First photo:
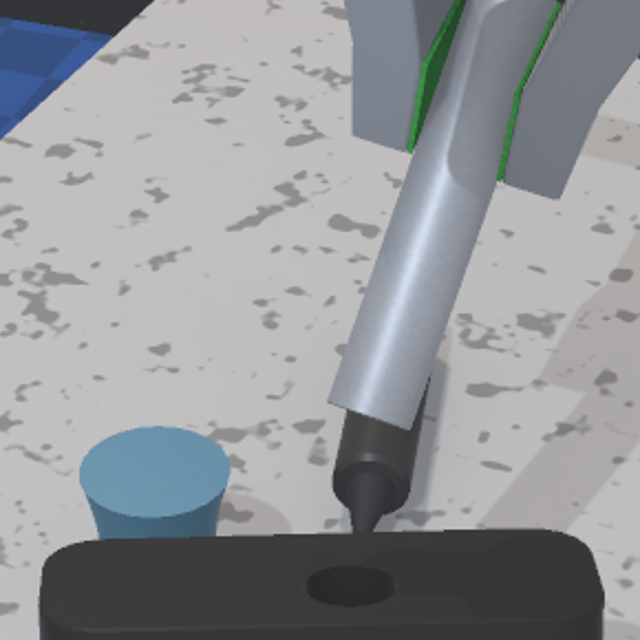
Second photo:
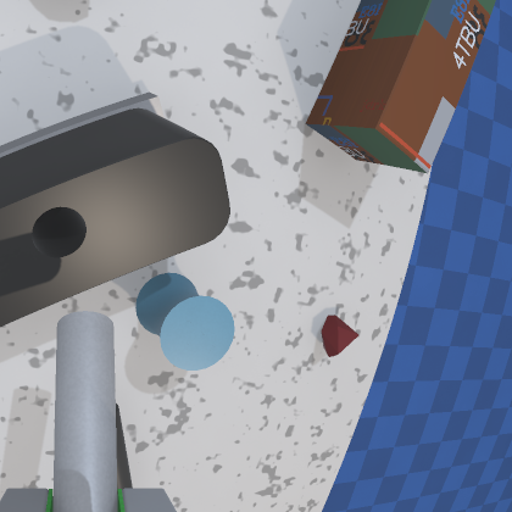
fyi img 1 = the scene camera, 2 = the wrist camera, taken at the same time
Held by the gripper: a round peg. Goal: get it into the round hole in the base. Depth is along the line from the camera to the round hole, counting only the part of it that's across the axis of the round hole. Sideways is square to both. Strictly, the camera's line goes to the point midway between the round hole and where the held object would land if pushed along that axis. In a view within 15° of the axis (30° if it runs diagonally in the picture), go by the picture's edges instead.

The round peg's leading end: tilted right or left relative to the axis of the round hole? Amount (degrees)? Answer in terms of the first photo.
Left, 19 deg

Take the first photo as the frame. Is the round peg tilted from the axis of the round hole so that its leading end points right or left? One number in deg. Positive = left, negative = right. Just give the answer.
19

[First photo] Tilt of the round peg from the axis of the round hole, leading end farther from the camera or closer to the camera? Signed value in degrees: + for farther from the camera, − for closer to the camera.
-24

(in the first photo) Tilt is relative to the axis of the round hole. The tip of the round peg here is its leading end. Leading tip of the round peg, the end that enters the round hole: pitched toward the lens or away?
Toward the lens

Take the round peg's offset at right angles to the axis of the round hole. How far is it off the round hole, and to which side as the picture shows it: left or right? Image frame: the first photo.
2.8 mm to the right

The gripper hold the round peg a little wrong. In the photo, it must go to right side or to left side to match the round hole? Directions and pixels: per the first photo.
Left side

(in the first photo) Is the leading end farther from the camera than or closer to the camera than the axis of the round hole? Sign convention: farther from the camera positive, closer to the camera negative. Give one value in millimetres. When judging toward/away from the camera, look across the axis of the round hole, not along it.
15.5

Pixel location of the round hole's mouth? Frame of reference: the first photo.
(350, 585)

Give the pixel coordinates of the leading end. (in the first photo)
(368, 416)

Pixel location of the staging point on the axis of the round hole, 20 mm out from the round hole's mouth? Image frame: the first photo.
(349, 465)

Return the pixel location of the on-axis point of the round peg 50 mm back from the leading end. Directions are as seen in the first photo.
(475, 108)

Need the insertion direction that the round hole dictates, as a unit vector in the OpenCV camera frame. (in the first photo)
[0.05, 0.91, 0.41]

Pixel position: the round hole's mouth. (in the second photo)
(59, 232)

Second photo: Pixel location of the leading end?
(85, 326)

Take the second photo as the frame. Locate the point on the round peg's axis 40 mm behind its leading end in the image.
(85, 489)

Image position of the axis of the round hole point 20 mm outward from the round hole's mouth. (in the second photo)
(78, 265)

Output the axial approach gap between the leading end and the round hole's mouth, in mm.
21.6 mm

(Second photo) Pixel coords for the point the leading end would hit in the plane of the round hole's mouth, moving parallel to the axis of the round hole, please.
(65, 285)

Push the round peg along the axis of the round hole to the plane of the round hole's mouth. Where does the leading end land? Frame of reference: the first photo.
(368, 542)

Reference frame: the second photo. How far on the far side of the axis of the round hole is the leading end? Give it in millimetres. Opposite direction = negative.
14.9

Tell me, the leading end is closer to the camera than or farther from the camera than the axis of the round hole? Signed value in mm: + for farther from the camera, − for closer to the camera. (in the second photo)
14.9
